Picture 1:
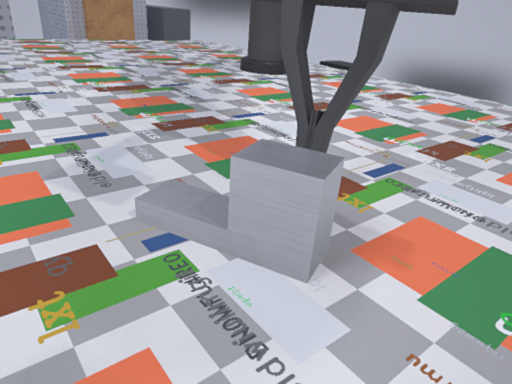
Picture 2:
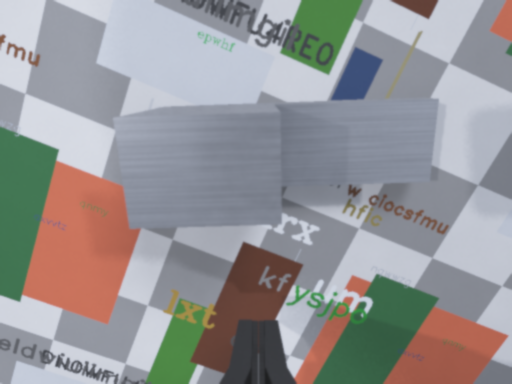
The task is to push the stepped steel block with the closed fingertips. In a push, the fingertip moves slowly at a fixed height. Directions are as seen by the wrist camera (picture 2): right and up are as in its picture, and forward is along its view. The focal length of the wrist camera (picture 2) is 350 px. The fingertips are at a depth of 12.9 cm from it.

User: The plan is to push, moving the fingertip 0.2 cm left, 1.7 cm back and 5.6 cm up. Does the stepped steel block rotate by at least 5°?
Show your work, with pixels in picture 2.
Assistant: The push goes from (258, 333) to (253, 180).
In picture 2, it goes mostly up.
The center of mass is at (253, 151).
The push's line passes through the center of mass.
Pushing up, through the center of mass, slides it with almost no turn.
Answer: No.
